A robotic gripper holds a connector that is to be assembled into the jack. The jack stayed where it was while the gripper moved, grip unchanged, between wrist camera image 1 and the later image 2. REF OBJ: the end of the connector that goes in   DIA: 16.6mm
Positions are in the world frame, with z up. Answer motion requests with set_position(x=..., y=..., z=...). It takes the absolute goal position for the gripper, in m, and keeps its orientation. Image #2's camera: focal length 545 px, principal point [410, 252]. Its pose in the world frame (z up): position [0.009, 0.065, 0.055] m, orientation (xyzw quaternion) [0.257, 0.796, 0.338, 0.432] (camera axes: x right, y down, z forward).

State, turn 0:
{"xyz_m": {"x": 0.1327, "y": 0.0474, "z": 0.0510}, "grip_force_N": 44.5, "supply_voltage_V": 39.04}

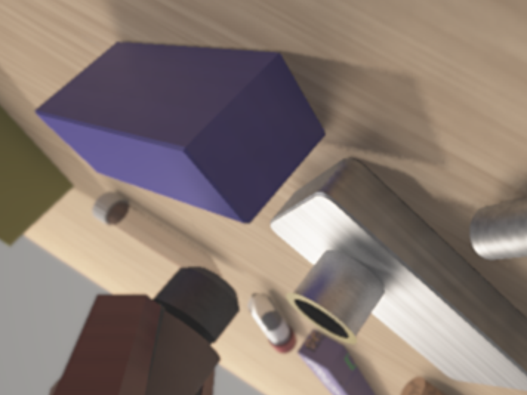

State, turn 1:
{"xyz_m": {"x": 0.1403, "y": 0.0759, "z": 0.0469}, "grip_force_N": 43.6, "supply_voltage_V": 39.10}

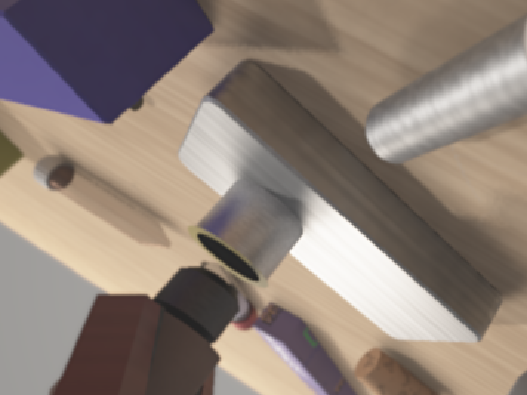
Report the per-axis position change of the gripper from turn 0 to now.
{"x": 0.0076, "y": 0.0285, "z": -0.0041}
